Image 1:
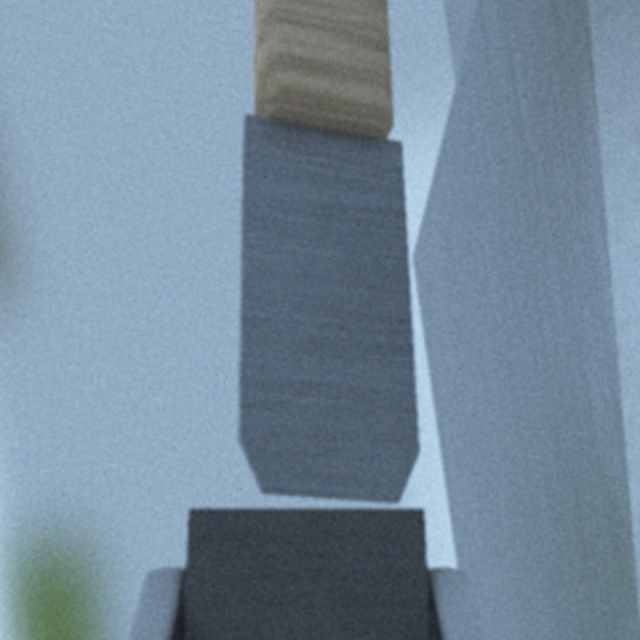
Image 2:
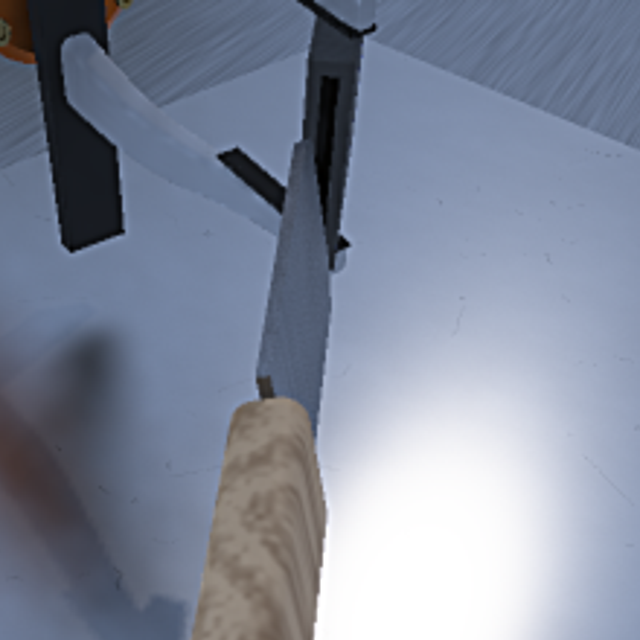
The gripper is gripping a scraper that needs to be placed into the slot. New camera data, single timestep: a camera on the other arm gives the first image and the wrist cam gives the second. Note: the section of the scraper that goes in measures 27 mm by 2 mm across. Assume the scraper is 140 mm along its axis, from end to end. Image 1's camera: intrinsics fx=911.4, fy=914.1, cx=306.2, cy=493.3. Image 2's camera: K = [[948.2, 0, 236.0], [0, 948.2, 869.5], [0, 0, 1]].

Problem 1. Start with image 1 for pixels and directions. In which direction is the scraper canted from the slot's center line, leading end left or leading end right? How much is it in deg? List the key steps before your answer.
Leading end at (331, 498)
50 mm back along its center line: (325, 205)
If it were straight, that would be at (328, 202)
The difference has a component of 3.3 px left
At about 6.22 px/mm, that's 3.3 / 6.22 = 0.5 mm
Its tail end leans asin(0.5 / 50) = 1° that way, so its leading end points right
Final answer: 1 deg right

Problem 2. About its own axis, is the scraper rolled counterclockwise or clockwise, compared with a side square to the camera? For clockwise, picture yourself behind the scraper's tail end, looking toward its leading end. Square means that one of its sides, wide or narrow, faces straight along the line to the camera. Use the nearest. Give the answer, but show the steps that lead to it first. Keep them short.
Across its leading end, its midline runs from (262, 492) to (398, 503)
Square to the camera, that would run from (260, 499) to (402, 496)
So it's rolled about 16° counterclockwise
Final answer: counterclockwise

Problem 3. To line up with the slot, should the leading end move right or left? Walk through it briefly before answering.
Leading end at (331, 498), slot at (306, 515)
Gap along the axis ≈ 2.5 mm
Pushed straight in, it lands at (331, 515)
Its miss has a component of 25.1 px right
Scale that way ≈ 7.07 px/mm
Offset = 25.1 / 7.07 = 3.6 mm
Final answer: left

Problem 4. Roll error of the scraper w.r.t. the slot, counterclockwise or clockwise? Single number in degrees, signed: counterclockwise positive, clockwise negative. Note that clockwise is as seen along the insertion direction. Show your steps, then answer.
Across its leading end, its midline runs from (262, 492) to (398, 503)
Matched to the slot, that would run from (260, 498) to (402, 497)
So it's rolled about 14° counterclockwise
Final answer: 14

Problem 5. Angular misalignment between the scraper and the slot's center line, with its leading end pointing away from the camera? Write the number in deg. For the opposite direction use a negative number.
-1

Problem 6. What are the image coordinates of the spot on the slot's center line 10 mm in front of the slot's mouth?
(306, 449)

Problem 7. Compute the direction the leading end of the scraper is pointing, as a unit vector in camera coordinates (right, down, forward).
[0.01, 0.94, -0.34]

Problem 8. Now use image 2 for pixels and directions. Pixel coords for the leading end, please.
(317, 204)

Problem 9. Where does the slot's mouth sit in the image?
(321, 174)

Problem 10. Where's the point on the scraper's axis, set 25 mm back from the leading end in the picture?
(305, 292)

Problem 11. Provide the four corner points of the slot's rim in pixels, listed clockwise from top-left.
(321, 76), (339, 78), (322, 257), (306, 256)

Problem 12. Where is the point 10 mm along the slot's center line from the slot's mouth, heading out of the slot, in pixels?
(316, 207)

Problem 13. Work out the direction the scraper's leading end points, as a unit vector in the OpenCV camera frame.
[0.12, -0.89, 0.45]

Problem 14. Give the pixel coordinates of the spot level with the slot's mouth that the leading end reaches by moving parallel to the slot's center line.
(319, 196)
